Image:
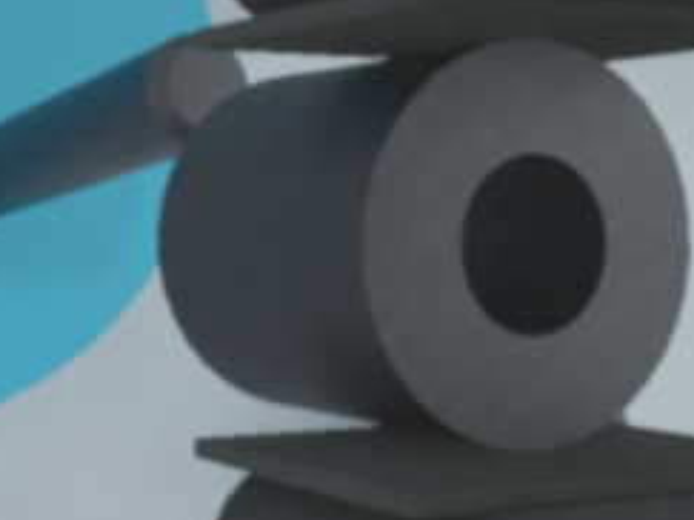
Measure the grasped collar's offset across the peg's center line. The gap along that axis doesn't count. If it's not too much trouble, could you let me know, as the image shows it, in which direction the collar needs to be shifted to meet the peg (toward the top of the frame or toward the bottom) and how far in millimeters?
Toward the top of the frame, 11 mm
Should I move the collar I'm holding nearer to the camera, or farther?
I should move it farther.
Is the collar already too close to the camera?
Yes
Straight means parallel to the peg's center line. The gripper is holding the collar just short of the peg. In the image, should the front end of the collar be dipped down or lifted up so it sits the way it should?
down
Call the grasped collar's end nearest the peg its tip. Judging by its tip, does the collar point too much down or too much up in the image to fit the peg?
up
